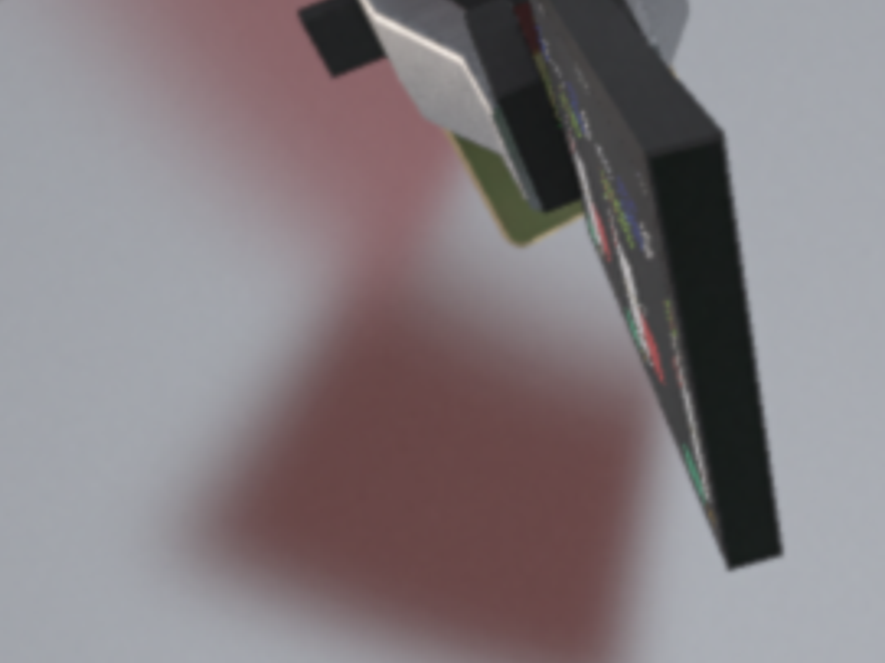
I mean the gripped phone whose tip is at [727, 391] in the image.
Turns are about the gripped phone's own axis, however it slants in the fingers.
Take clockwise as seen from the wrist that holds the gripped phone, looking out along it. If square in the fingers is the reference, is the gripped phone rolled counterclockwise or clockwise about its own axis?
Counterclockwise
